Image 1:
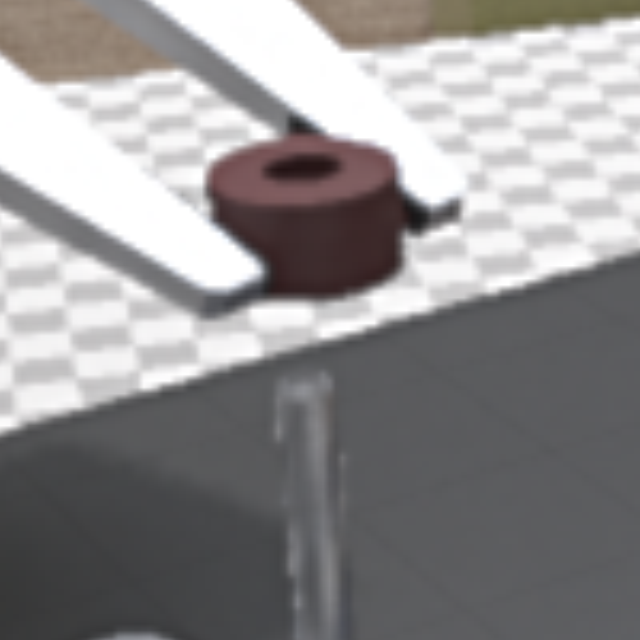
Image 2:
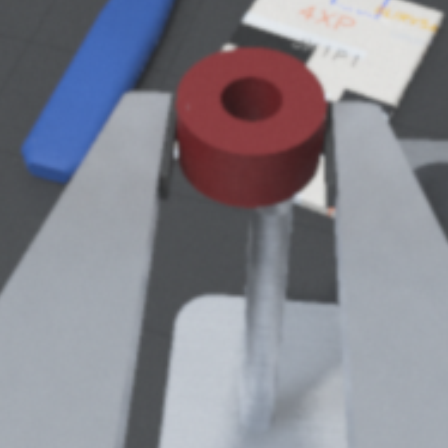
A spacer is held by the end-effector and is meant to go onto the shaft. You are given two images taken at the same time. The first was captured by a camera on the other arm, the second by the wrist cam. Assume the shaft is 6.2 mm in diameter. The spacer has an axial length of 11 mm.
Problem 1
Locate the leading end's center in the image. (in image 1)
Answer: (311, 266)

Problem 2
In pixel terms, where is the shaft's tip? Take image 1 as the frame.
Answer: (304, 376)

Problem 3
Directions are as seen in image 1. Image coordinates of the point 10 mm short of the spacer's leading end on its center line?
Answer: (303, 176)

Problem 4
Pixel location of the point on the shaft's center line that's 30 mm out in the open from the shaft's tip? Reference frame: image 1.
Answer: (279, 104)

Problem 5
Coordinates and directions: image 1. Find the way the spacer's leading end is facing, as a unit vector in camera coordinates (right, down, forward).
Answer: [0.05, 0.90, 0.43]

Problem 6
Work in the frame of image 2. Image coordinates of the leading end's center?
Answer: (249, 153)

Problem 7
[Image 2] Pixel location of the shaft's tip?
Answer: (272, 194)

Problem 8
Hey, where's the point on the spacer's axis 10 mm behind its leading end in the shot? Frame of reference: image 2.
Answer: (251, 103)

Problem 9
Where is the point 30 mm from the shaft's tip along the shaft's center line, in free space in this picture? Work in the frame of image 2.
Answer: (282, 45)

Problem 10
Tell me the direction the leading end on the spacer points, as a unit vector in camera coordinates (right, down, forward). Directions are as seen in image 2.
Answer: [-0.01, 0.72, 0.69]

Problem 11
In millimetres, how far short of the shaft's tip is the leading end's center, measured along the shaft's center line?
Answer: 10.7 mm

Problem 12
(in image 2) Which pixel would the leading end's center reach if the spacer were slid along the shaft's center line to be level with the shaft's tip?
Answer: (246, 203)

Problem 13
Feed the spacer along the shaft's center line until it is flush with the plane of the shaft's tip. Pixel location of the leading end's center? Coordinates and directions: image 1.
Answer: (319, 360)

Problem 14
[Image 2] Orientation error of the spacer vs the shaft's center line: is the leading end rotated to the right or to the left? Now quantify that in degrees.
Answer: 0.2° right

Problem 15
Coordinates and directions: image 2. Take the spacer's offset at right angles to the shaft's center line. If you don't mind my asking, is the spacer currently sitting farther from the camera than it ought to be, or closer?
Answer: closer

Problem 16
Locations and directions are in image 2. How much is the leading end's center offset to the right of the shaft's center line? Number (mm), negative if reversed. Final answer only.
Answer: -3.7

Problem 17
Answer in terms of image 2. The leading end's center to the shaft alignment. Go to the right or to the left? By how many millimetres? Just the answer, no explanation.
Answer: 3.7 mm right
